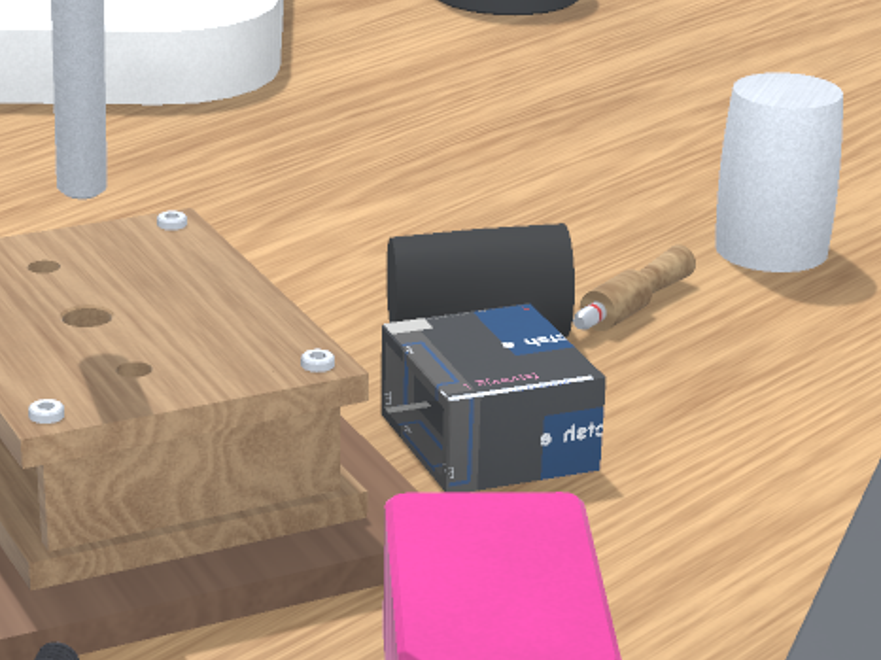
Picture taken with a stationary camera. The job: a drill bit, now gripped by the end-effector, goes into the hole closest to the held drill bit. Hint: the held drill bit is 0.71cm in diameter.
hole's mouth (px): [86, 315]
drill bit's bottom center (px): [81, 189]
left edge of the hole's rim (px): [62, 316]
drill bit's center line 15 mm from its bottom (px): [79, 93]
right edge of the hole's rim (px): [111, 314]
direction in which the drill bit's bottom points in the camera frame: [-0.06, 0.80, 0.59]
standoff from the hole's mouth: 21.5 mm
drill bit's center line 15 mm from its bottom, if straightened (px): [76, 88]
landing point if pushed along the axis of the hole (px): [88, 327]
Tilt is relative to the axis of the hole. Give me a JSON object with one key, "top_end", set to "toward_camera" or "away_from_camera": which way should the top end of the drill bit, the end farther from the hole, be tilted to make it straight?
{"top_end": "away_from_camera"}
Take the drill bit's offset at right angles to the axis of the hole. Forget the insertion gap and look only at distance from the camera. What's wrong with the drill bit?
Too close to the camera.
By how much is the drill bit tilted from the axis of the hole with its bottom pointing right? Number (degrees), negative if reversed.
-1
